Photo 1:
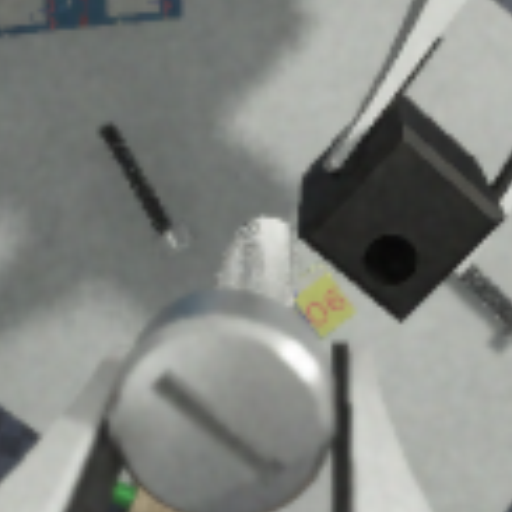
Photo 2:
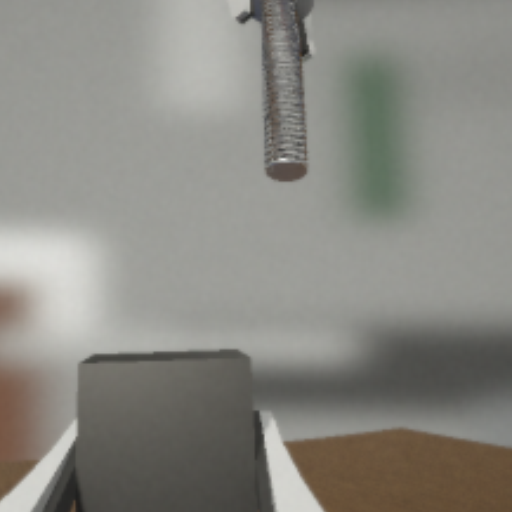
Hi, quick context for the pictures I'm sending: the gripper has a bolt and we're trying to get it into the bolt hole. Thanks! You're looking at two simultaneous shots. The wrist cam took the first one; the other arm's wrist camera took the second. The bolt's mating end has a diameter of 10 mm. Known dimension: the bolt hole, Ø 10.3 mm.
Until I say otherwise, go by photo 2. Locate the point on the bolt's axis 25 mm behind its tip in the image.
[283, 84]

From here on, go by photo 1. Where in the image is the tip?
[266, 249]

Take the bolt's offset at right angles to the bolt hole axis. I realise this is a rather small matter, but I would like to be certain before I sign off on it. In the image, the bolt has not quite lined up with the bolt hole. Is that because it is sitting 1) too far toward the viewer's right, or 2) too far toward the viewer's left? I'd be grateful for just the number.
2

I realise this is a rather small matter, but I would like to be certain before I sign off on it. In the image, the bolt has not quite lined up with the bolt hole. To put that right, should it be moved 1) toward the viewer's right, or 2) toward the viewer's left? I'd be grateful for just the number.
1

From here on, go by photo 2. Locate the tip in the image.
[286, 172]

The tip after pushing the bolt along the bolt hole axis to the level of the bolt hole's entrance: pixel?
[305, 373]

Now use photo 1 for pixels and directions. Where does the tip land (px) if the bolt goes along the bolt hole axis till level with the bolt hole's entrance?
[280, 166]

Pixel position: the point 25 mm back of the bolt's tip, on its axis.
[252, 299]

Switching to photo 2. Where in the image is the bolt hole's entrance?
[162, 378]

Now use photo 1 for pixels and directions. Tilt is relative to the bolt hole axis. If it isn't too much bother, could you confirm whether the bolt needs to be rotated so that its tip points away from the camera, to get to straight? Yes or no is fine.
No

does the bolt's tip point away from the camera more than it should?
yes

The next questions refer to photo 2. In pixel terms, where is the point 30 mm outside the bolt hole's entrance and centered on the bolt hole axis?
[162, 238]

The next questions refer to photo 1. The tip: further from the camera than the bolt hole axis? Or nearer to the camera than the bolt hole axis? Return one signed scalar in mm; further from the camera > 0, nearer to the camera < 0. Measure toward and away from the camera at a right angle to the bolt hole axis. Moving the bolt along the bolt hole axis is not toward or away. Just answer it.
-19

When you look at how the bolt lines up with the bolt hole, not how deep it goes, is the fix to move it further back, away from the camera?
Yes

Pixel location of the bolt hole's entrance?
[390, 260]

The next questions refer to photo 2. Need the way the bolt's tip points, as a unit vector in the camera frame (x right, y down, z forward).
[-0.05, 0.97, -0.24]

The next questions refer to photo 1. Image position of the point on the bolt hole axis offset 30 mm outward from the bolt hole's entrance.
[400, 324]

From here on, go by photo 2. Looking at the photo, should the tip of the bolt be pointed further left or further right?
It should be pointed further right.

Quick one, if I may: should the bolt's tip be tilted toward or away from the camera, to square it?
Toward

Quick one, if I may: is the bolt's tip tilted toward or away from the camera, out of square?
Away

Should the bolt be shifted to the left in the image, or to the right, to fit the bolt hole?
It should be shifted to the left.

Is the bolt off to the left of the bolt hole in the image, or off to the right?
It's off to the right.
